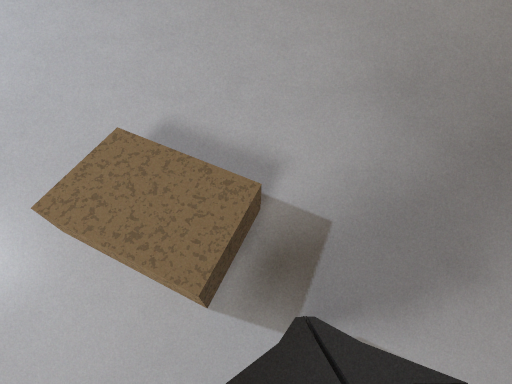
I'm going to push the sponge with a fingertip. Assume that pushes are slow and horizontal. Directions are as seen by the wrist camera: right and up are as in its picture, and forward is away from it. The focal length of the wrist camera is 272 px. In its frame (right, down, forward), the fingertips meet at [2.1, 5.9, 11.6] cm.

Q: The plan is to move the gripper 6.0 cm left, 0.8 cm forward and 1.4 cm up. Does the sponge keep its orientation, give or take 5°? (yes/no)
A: no

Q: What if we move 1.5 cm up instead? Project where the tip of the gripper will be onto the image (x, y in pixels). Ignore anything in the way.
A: [304, 296]
